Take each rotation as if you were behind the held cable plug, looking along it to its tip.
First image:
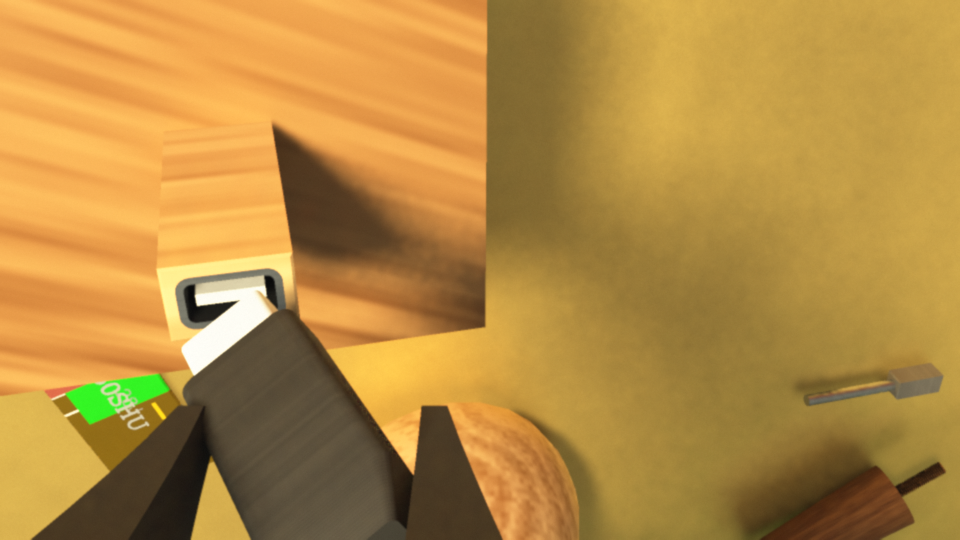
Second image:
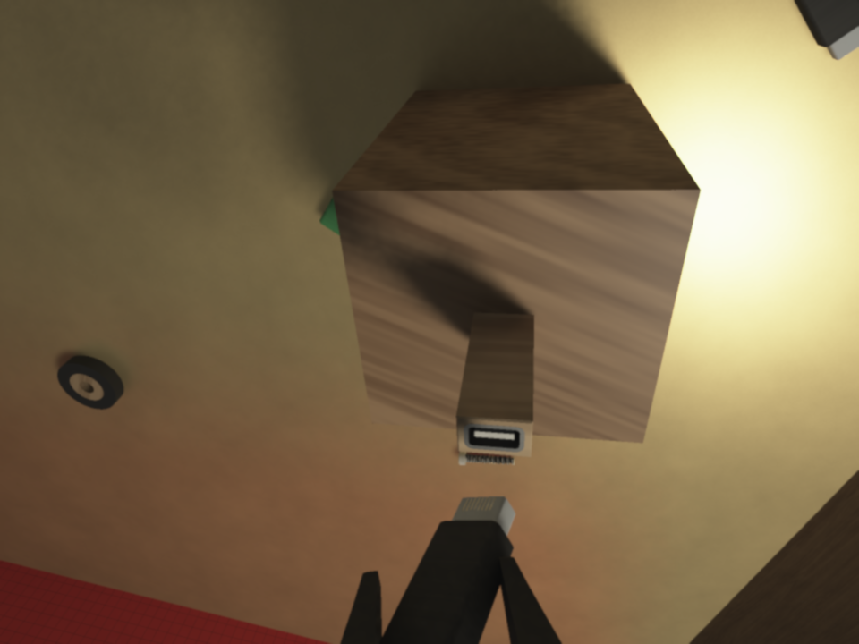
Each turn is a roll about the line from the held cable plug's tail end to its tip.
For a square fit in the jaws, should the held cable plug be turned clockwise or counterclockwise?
Clockwise

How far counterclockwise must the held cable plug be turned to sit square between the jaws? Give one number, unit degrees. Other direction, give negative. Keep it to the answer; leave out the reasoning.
-28

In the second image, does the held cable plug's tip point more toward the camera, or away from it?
Away
